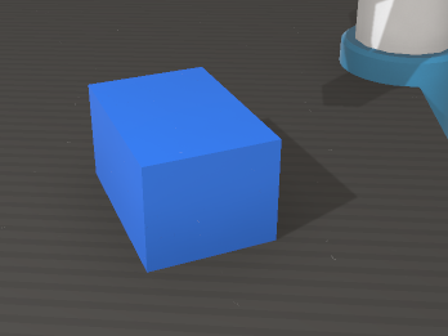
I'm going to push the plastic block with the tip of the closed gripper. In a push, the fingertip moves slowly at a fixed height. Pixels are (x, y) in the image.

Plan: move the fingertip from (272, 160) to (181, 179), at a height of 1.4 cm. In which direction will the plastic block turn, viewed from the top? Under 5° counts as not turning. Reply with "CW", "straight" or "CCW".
straight
